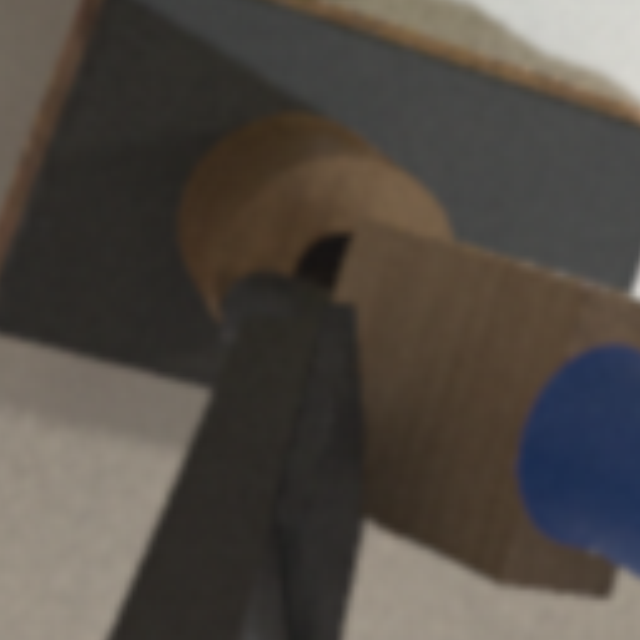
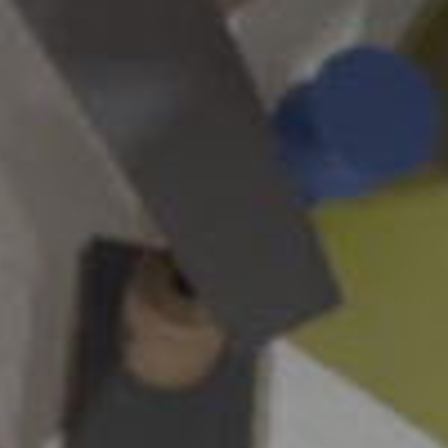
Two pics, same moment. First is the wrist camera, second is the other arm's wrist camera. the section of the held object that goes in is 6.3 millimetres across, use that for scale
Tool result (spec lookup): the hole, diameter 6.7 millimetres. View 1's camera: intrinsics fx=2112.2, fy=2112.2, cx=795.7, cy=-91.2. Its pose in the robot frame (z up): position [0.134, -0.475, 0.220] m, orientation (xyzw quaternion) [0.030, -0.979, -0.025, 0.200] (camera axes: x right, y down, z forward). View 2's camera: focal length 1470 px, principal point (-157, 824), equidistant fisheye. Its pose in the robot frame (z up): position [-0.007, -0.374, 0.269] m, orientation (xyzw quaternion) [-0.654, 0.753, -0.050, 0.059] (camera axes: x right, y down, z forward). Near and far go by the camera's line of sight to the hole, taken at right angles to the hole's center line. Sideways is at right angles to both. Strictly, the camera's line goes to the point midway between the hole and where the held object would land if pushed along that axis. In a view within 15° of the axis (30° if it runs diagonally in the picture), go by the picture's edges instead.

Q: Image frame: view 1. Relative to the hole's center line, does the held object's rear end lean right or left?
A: right

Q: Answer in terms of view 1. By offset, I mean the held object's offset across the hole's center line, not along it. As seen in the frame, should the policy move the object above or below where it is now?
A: Above

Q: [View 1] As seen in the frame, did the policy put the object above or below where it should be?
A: Below

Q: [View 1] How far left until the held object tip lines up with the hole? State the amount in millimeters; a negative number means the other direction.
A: -6.3

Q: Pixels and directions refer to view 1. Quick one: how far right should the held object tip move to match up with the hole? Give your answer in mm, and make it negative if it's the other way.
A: 6.3
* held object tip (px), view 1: (253, 310)
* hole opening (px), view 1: (338, 276)
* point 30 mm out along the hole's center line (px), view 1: (435, 387)
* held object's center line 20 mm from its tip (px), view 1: (411, 372)
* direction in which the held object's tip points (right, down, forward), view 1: [-0.69, -0.06, 0.72]
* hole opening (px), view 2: (189, 280)
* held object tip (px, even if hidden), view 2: (169, 245)
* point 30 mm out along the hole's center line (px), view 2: (229, 177)
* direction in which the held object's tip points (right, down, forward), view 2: [-0.04, -0.21, 0.98]
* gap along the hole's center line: 1.1 mm
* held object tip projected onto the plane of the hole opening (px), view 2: (168, 249)
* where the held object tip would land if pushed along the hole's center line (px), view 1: (251, 306)
